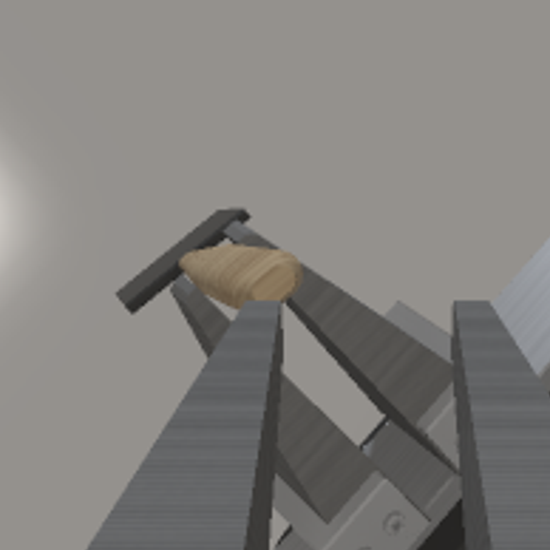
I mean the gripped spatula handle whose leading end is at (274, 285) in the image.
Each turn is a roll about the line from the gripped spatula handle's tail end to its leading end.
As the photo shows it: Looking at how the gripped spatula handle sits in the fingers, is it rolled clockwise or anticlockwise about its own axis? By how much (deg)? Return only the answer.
Clockwise, 7°
